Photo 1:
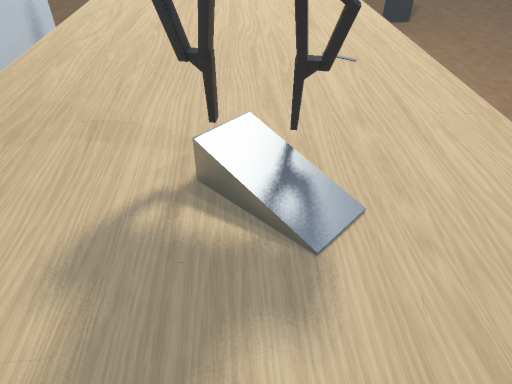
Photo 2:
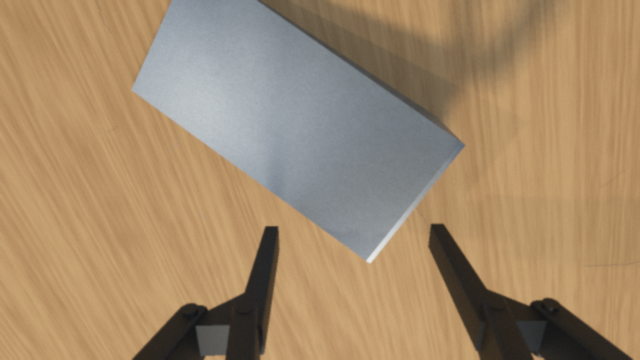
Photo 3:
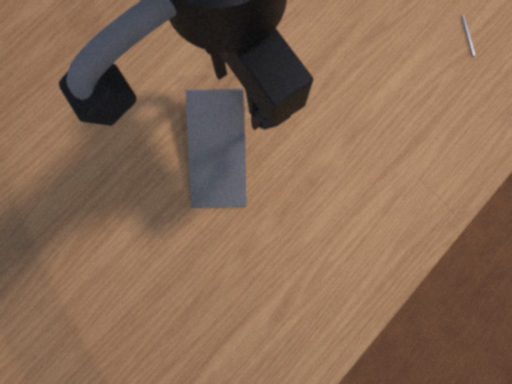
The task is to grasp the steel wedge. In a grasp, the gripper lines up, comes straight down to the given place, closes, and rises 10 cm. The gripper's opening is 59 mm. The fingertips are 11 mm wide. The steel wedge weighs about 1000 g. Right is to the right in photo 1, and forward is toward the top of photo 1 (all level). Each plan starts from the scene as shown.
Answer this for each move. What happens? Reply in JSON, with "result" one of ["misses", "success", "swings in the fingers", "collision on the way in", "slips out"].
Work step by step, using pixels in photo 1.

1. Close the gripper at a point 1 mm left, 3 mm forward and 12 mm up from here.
Open fingertips: [215, 104] and [290, 110]
Their height above the table: 45 mm
Way in: clear.
Between the pads: nothing. They close 7 mm short of it.
Answer: {"result": "misses"}

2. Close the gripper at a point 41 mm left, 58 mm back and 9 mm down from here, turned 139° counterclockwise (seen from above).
Open fingertips: [171, 157] and [216, 197]
Their height above the table: 23 mm
Way in: clear.
Between the pads: nothing. They close 9 mm to the side of it.
Answer: {"result": "misses"}
